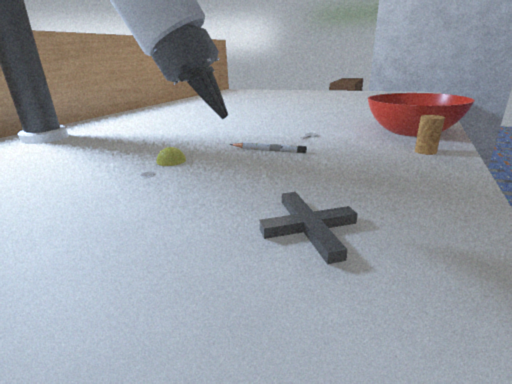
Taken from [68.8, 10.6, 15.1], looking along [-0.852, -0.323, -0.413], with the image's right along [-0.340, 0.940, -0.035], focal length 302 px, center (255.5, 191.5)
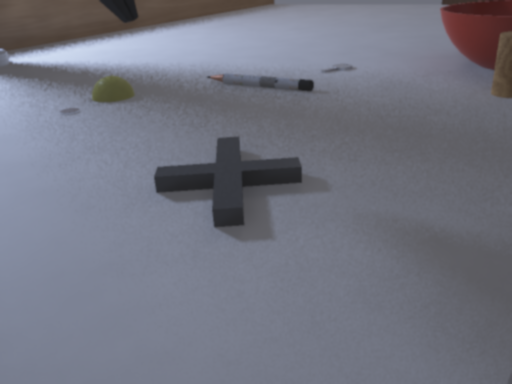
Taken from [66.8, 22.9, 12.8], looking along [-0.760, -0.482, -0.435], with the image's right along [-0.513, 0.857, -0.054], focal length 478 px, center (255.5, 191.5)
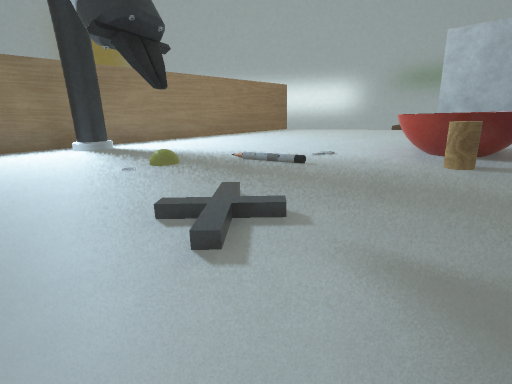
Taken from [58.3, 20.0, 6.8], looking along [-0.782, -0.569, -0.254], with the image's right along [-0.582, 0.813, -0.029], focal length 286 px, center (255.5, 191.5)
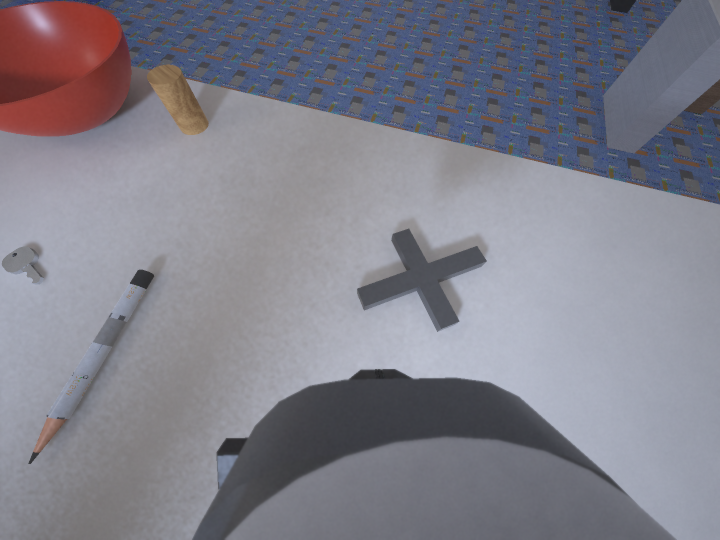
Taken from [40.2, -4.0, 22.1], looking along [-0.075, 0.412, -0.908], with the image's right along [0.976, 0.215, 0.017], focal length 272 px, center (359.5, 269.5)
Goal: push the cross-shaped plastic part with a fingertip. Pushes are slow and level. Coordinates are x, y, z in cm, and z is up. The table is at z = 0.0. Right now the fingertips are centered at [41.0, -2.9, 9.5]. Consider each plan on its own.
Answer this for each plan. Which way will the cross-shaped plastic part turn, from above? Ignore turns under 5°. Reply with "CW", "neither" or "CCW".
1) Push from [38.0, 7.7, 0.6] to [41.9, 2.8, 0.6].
CCW
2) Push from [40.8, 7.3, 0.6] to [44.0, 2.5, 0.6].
CCW
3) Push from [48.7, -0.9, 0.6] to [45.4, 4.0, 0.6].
neither
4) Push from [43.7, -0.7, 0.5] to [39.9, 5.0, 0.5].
CW
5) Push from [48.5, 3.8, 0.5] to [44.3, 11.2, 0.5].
CCW
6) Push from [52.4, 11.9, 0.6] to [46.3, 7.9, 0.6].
neither
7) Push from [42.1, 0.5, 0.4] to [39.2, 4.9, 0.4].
CW
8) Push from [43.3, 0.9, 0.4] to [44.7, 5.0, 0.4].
CCW
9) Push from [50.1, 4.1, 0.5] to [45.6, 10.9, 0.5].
CCW
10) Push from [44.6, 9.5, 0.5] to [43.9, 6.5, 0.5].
neither
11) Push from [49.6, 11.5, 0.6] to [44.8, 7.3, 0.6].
neither
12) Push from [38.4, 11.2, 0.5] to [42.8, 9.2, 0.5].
CW
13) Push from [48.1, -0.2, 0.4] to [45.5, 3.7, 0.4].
neither
